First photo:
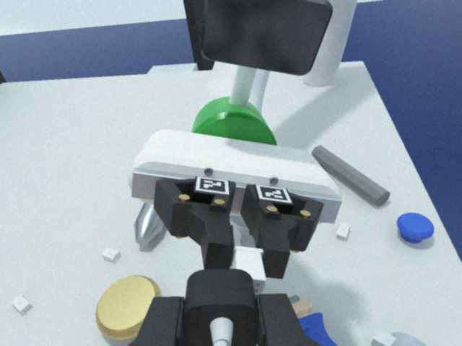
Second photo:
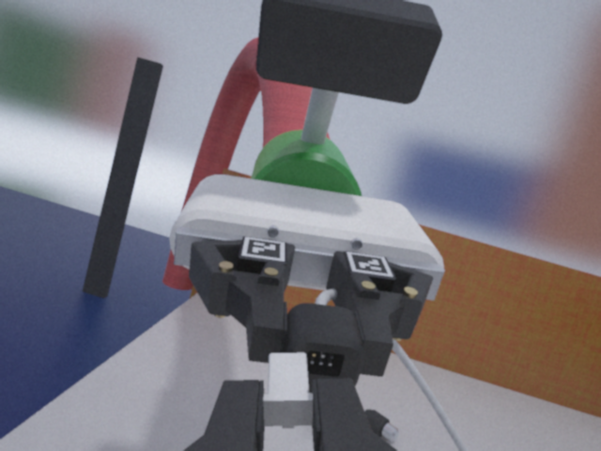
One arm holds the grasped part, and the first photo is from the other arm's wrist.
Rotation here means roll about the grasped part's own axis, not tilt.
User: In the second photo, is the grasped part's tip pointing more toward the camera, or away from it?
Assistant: away
